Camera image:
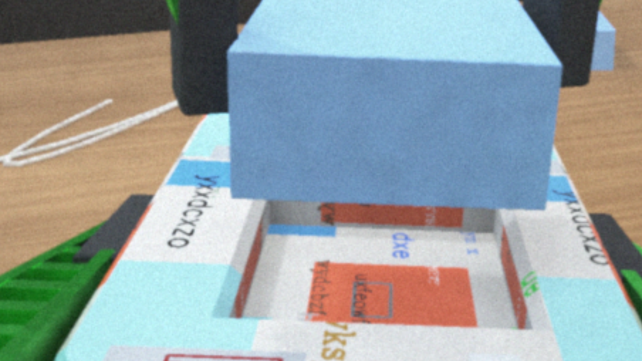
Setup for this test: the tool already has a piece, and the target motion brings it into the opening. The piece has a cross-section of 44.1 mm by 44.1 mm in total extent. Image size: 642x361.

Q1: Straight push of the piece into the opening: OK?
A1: Yes. It's lined up and straight, so slide it straight in.

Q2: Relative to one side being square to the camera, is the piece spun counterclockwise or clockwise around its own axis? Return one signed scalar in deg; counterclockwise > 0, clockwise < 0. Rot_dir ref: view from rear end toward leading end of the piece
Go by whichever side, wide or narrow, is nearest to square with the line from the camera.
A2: 1

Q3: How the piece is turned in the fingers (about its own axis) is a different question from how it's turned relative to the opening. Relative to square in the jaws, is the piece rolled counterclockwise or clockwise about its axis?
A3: clockwise

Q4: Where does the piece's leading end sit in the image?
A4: (389, 145)

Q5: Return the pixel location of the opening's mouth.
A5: (383, 241)

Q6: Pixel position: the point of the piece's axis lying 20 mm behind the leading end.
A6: (394, 27)

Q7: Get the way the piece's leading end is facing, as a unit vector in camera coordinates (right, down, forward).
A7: [-0.05, 0.94, 0.33]

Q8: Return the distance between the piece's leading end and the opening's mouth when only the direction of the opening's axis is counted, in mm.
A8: 18 mm

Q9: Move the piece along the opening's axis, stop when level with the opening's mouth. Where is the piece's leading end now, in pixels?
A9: (384, 242)

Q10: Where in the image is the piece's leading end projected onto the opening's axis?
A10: (388, 144)

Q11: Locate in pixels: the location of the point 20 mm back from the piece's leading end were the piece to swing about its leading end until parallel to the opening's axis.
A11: (395, 28)
